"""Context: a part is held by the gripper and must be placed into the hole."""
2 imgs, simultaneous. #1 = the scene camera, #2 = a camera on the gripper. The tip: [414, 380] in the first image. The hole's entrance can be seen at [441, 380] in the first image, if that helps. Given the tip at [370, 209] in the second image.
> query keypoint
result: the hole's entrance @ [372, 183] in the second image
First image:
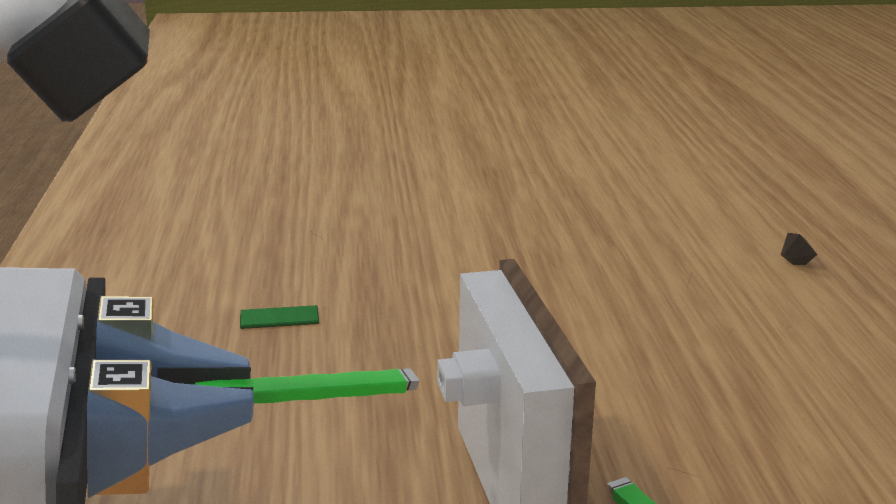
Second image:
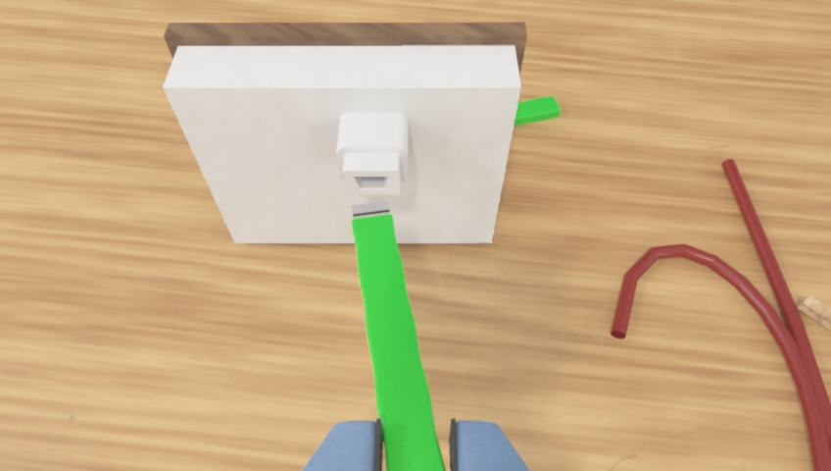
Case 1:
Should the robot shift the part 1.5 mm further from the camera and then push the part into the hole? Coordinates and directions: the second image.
No. Tilt the part's rear end 9.1° to the left and 9.4° further from the camera, pivoting on its tip. Then make that move, and slide it straight in.
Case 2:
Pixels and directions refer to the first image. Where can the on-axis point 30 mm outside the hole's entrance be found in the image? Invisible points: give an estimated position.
[356, 389]
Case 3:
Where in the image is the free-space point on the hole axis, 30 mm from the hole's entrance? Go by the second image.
[366, 285]
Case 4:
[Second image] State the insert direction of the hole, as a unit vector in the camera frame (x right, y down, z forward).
[0.00, -0.82, 0.57]
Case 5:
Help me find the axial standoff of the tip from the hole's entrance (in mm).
9.5 mm
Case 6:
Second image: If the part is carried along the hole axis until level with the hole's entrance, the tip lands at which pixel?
[371, 179]
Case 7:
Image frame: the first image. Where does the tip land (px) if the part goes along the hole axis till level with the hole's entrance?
[441, 377]
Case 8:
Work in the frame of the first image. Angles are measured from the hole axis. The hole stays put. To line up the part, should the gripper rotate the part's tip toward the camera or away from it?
Rotate the tip 12.9° toward the camera.
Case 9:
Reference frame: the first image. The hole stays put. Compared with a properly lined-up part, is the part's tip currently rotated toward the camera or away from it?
The tip is rotated 12.9° away from the camera.
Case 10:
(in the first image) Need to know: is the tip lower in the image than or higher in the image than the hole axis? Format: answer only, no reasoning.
higher
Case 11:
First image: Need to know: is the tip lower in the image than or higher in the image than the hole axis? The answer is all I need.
higher
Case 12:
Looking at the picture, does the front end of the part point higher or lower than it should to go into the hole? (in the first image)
lower
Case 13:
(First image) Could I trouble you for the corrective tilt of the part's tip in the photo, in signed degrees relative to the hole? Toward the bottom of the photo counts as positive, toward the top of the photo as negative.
-2.0°
